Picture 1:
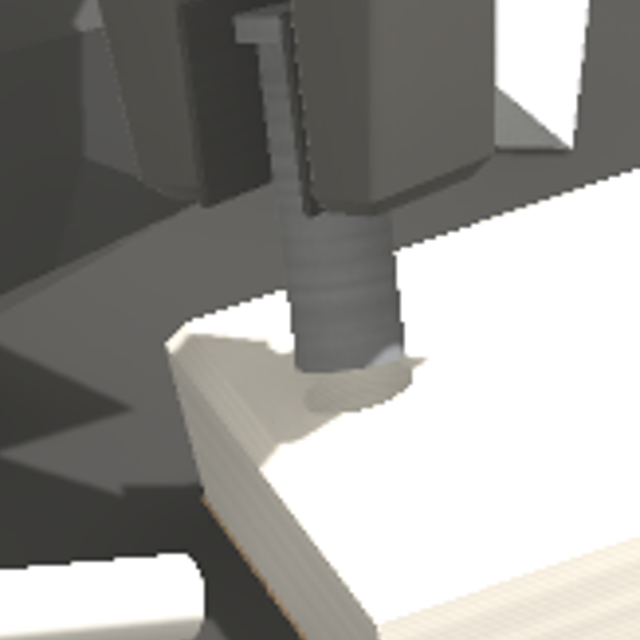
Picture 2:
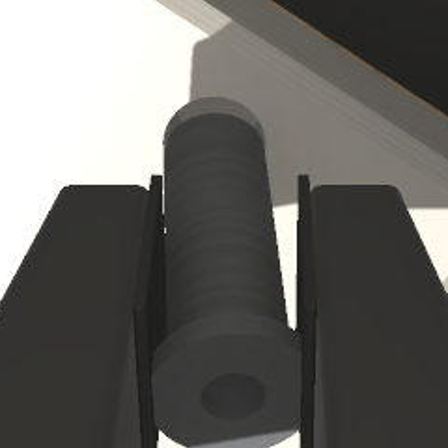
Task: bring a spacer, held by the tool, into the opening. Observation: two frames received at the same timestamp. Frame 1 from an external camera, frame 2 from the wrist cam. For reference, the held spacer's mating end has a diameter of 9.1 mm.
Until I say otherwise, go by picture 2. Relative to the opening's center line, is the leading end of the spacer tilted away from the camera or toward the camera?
Toward
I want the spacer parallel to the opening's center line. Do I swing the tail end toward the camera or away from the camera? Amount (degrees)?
14 degrees toward
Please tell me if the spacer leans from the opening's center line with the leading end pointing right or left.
Left
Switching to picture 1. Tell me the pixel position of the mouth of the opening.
(358, 388)
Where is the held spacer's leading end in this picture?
(351, 361)
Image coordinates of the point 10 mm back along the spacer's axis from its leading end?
(336, 239)
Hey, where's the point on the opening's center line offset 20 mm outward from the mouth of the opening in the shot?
(301, 163)
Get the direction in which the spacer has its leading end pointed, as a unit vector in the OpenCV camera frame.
[0.14, 0.96, 0.26]
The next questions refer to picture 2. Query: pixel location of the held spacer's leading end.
(213, 155)
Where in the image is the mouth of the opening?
(214, 145)
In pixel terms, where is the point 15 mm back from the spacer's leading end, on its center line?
(222, 266)
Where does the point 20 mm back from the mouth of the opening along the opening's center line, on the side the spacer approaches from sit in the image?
(205, 239)
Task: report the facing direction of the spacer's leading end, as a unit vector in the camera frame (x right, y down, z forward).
[-0.08, -0.57, 0.81]
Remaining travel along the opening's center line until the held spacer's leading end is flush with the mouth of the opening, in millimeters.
2.4 mm
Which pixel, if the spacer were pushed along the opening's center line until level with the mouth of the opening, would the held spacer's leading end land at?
(214, 145)
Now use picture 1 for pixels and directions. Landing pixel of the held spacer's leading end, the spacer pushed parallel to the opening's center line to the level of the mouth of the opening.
(358, 388)
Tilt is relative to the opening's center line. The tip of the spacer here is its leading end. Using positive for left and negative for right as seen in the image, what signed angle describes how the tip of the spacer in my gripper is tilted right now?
8°
